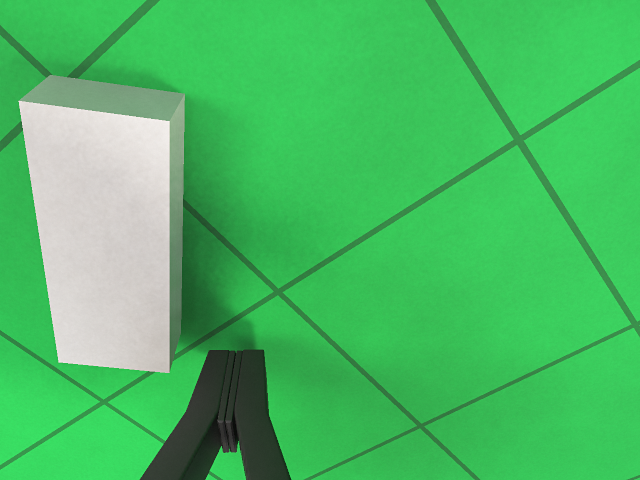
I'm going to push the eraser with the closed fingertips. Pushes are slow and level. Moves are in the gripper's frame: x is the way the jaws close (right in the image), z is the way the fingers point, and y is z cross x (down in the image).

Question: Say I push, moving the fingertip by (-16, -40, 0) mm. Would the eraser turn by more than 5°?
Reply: No
